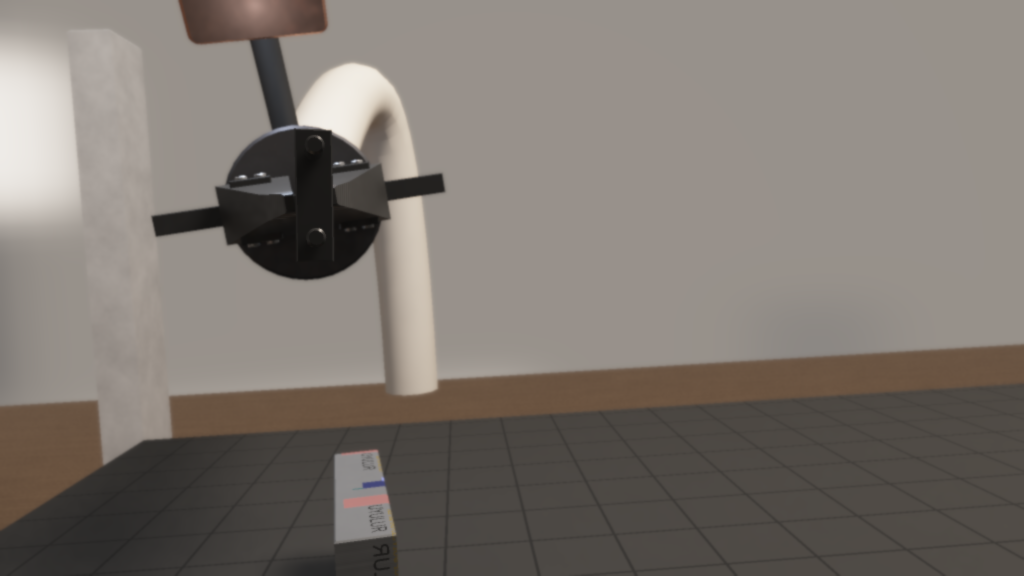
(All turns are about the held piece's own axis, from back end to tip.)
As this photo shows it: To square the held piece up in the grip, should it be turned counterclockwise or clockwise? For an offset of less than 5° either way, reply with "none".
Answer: Counterclockwise
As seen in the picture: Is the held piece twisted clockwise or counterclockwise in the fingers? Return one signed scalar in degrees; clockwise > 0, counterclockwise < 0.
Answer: 10
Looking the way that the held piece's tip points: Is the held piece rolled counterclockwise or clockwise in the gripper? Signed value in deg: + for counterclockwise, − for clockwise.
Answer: 10
